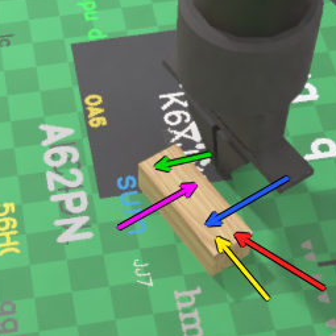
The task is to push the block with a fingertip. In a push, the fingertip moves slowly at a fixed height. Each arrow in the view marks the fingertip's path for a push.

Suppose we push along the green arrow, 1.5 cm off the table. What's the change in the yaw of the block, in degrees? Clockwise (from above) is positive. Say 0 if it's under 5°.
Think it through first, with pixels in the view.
The push goes from [209, 154] to [157, 166].
In the view, it goes mostly left.
The center of mass is at [193, 208].
The push's line passes above the center of mass.
Pushing left, above the center of mass, turns it counterclockwise.
Answer: -31
